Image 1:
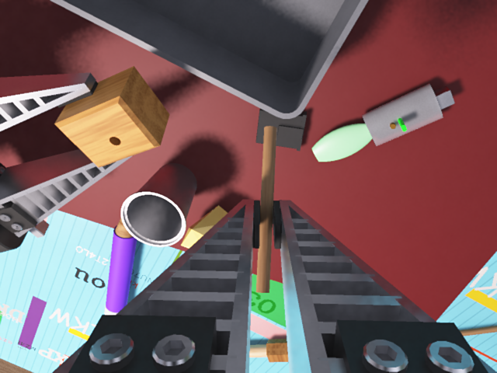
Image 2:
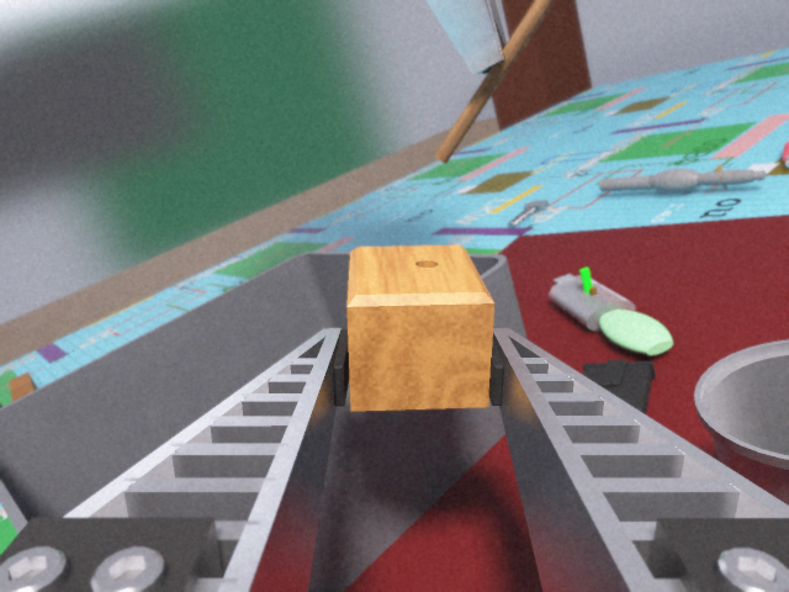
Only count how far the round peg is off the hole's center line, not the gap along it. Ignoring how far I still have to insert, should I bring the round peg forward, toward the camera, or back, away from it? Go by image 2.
I should bring it forward.

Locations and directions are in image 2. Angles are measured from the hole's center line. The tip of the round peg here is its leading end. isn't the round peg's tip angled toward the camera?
no

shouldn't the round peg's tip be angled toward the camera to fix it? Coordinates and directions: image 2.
yes

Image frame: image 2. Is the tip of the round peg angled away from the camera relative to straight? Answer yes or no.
yes

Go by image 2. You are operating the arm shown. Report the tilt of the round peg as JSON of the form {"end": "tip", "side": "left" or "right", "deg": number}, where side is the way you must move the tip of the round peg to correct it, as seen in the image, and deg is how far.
{"end": "tip", "side": "right", "deg": 31}

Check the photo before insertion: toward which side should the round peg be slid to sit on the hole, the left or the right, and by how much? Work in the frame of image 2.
The left, 2.9 mm
